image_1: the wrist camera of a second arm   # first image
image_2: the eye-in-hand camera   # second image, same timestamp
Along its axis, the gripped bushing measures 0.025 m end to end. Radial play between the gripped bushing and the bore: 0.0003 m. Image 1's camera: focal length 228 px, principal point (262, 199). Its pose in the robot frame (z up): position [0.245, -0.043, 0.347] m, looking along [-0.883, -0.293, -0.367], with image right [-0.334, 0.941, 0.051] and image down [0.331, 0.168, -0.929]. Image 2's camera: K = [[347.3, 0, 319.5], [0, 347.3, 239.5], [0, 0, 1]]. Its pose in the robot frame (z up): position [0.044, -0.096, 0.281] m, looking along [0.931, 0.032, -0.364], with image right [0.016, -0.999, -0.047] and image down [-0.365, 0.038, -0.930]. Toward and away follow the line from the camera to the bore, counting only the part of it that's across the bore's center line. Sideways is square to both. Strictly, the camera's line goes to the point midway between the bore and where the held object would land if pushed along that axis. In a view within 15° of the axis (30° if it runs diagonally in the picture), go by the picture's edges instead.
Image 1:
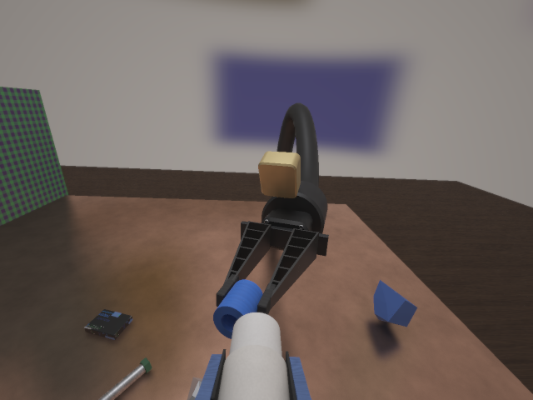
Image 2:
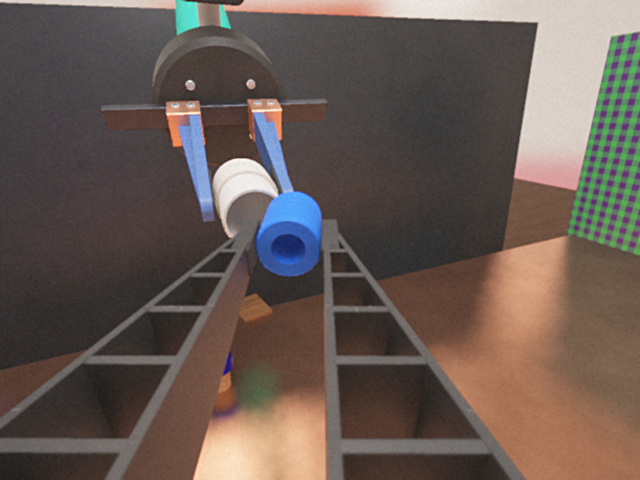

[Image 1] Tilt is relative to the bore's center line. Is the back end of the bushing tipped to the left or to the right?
right
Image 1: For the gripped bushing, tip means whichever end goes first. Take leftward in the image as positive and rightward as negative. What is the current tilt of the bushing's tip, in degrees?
18°
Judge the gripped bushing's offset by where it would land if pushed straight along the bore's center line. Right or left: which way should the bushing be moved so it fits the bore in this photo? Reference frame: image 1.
right
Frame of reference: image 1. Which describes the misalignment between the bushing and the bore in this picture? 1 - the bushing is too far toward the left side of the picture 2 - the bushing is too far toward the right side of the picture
1
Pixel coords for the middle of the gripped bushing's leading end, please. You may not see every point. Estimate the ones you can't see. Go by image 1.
(230, 323)
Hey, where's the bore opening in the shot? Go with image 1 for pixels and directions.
(256, 331)
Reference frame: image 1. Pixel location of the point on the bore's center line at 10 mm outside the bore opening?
(257, 315)
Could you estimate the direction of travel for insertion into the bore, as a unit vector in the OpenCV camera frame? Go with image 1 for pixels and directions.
[-0.01, 0.28, -0.96]
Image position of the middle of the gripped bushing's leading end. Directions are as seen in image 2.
(293, 217)
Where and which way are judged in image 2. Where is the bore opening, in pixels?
(255, 218)
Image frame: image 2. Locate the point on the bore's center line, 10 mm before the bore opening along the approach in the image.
(259, 229)
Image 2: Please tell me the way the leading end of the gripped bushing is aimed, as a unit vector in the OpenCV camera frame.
[0.00, -0.45, 0.89]
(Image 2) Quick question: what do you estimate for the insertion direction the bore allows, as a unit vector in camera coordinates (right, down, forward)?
[-0.31, -0.42, 0.85]
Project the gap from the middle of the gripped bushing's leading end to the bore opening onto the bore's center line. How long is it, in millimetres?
4.1 mm
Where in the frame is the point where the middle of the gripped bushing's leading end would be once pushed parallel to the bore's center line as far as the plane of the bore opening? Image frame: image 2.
(291, 213)
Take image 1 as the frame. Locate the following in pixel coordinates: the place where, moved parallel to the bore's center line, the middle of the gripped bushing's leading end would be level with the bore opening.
(229, 329)
